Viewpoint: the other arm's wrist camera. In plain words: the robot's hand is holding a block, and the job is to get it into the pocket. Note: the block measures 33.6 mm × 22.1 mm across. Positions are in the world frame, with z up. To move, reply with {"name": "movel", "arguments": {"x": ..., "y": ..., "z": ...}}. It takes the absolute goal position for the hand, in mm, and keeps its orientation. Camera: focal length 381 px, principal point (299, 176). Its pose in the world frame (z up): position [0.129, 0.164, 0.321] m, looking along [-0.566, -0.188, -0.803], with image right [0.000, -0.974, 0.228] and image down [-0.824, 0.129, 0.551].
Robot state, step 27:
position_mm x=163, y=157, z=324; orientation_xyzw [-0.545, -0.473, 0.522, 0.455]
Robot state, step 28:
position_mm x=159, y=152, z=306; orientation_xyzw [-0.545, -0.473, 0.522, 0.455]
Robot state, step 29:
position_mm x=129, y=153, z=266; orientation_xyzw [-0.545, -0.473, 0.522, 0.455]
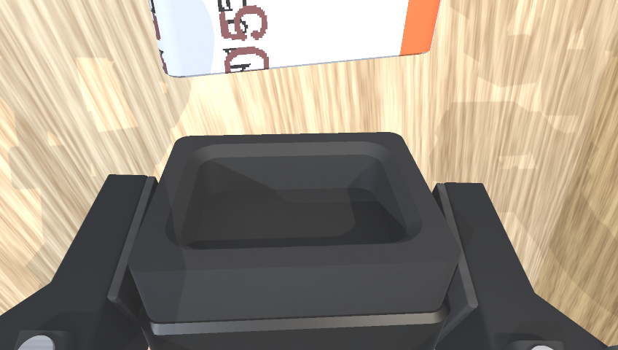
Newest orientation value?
[-0.545, -0.473, 0.522, 0.455]

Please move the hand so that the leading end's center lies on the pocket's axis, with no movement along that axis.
{"name": "movel", "arguments": {"x": 129, "y": 152, "z": 266}}
